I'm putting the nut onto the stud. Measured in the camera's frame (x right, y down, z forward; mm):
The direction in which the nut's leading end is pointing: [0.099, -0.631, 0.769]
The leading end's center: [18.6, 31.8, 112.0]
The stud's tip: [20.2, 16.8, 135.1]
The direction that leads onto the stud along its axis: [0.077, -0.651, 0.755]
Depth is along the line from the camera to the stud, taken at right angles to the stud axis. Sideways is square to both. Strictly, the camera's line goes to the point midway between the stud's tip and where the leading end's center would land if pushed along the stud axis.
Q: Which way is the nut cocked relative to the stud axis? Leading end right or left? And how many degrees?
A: Right, 1°
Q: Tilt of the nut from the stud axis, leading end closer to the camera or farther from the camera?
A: Farther
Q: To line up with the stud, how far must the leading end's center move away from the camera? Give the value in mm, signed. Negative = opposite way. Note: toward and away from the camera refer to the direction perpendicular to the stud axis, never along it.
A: 4
